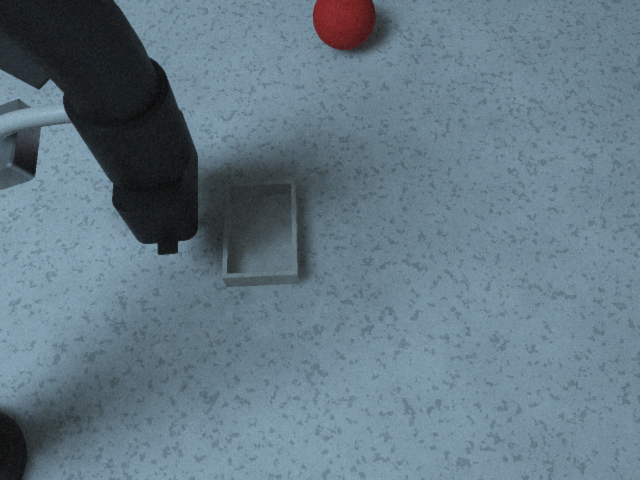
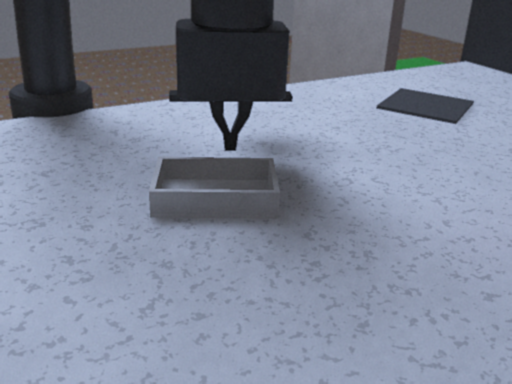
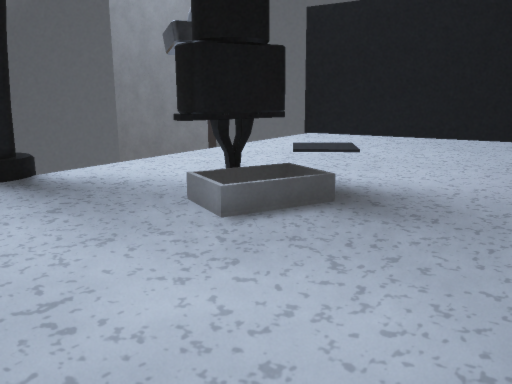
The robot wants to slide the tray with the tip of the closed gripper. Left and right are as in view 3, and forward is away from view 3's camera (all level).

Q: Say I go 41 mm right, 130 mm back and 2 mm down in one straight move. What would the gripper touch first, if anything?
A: The tray
